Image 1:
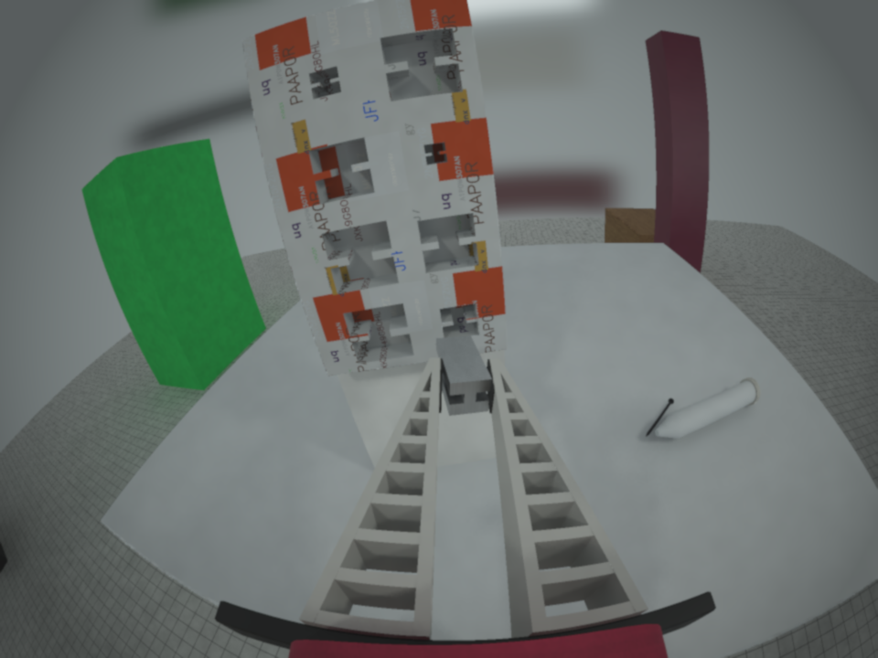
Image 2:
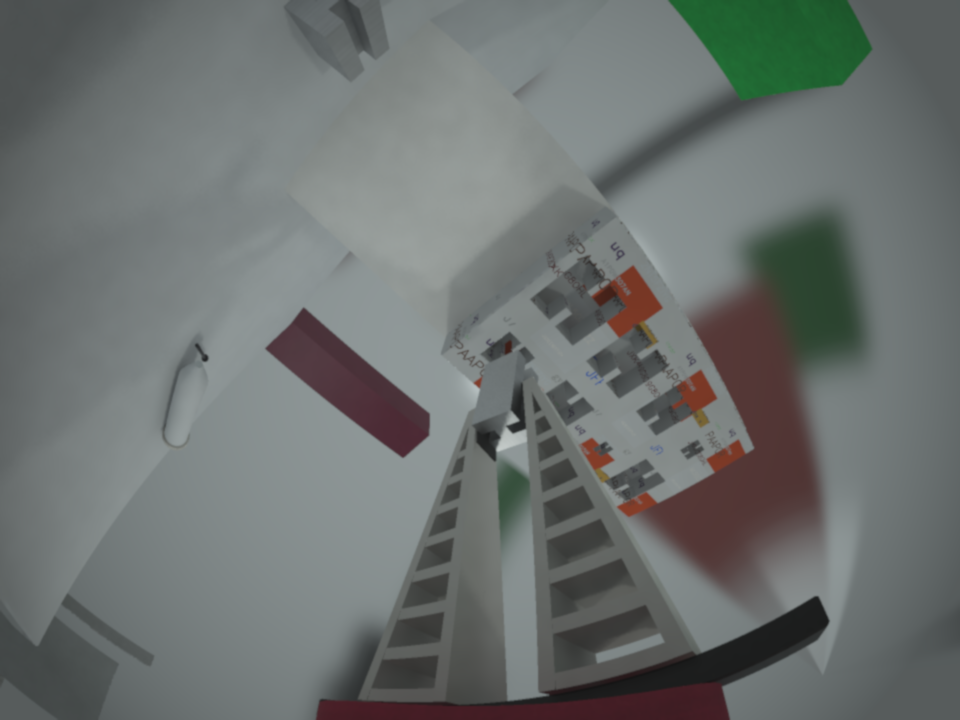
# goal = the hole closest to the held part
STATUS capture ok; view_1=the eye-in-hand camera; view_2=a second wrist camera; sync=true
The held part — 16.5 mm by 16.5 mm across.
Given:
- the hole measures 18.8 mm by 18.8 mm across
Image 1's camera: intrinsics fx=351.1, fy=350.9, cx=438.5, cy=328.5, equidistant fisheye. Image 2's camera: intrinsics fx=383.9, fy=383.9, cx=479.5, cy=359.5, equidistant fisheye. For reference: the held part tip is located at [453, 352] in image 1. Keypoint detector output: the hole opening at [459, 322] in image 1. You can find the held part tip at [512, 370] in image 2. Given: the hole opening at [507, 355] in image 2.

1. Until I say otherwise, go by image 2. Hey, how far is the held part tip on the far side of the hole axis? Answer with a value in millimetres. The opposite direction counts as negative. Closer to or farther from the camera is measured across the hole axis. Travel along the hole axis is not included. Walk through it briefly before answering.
Image 2: tip at [512, 370], hole at [507, 355]
Image 1: tip at [453, 352], hole at [459, 322]
Let g be the gap along the axis, d the offset away from image 2's camera, and s the offset to the right in image 2
s ≈ 2.1 mm
In image 2 it looks 6.2 mm out along the axis: 0.54 g + 0.84 d - 0.01 s = 6.2
In image 1 it looks 13.0 mm out along the axis: 0.48 g - 0.58 d - 0.66 s = 13.0
Solving: g = 21.9 mm, d = -6.7 mm
Answer: -6.7
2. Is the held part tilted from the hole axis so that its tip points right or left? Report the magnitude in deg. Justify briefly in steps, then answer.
Tip at [512, 370]
30 mm back along its center line: [504, 421]
If it were straight, that would be at [510, 417]
The difference has a component of 5.6 px left
At about 2.74 px/mm, that's 5.6 / 2.74 = 2.0 mm
Its back end leans asin(2.0 / 30) = 4° that way, so its tip points right
Answer: 4° right
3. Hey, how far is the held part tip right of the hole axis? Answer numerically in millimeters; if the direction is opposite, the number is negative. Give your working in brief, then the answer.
Tip at [512, 370], hole at [507, 355]
Gap along the axis ≈ 22.0 mm
Pushed straight in, it lands at [512, 344]
Its miss has a component of 4.4 px right
Scale that way ≈ 2.09 px/mm
Offset = 4.4 / 2.09 = 2.1 mm
Answer: 2.1
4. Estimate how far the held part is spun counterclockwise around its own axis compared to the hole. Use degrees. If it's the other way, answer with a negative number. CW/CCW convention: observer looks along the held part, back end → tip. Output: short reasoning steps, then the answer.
Across its tip, its midline runs from [496, 377] to [528, 363]
Matched to the hole, that would run from [497, 379] to [526, 361]
So it's rolled about 9° clockwise
Answer: -9
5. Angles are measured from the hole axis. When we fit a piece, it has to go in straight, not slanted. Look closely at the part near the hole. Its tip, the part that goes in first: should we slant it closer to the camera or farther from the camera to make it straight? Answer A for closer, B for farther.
B
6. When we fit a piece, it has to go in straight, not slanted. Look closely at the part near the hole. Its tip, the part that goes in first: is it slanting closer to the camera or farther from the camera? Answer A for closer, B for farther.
A
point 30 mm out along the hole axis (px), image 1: [467, 353]
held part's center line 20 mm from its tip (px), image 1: [462, 376]
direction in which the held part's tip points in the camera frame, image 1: [-0.16, -0.46, 0.87]
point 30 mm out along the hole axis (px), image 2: [506, 394]
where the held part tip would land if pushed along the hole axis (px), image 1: [449, 329]
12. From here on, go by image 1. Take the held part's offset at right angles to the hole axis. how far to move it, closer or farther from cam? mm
closer, 3.1 mm
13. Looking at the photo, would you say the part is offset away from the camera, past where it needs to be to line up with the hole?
Yes
